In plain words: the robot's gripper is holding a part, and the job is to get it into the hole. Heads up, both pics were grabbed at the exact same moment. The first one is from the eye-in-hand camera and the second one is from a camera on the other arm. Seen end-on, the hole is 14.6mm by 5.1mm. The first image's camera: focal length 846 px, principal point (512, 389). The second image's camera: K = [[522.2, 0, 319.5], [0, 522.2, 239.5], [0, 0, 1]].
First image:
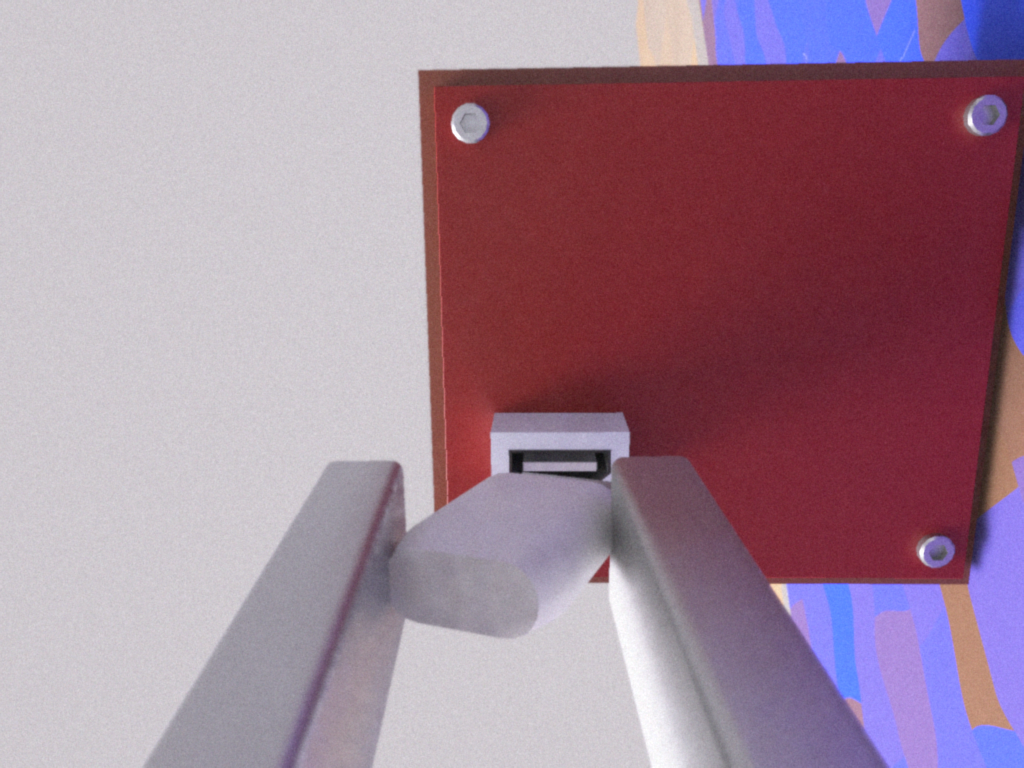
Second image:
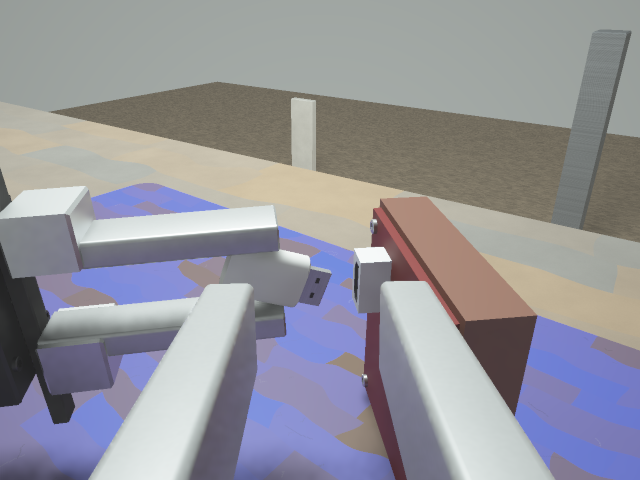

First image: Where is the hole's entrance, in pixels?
(559, 468)

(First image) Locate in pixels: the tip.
(571, 492)

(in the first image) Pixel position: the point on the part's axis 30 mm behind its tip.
(485, 569)

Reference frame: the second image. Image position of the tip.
(324, 287)

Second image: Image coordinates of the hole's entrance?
(356, 281)

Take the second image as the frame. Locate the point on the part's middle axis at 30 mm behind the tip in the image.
(244, 270)

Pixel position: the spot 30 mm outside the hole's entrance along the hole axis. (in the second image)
(274, 286)

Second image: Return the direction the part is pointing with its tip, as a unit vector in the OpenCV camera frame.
[0.92, 0.22, 0.33]

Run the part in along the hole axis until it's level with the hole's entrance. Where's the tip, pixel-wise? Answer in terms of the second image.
(356, 284)

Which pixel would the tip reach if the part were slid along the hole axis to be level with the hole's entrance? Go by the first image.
(568, 464)

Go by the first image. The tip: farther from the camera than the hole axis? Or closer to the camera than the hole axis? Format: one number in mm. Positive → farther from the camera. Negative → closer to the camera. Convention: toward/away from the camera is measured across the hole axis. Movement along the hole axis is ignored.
-0.5

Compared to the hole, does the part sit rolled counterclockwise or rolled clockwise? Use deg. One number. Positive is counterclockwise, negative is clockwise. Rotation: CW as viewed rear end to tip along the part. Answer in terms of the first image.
0

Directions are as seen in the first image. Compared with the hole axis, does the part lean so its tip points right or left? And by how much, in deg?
Right, 19 degrees

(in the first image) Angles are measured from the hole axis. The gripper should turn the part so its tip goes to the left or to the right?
So the tip goes to the left.

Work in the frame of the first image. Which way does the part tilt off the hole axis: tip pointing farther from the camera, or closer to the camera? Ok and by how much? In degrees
Farther, 6 degrees

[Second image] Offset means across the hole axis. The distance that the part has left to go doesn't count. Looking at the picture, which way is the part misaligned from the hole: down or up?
Down

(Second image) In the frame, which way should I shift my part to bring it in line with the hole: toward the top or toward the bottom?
top
